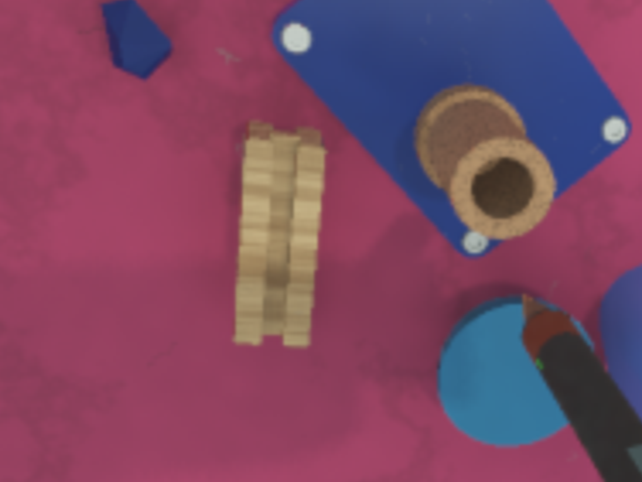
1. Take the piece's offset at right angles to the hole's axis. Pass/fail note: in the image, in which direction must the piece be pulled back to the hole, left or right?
Right
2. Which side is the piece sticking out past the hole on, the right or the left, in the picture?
left
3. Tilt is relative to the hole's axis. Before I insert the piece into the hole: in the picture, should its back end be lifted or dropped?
Lifted
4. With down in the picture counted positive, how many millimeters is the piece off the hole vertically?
15.7 mm
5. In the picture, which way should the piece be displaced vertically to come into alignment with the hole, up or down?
Up
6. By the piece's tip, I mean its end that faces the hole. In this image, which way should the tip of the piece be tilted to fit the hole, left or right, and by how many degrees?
Right, 2 degrees
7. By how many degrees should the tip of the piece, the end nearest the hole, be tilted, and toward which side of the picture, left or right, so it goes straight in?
2° to the right
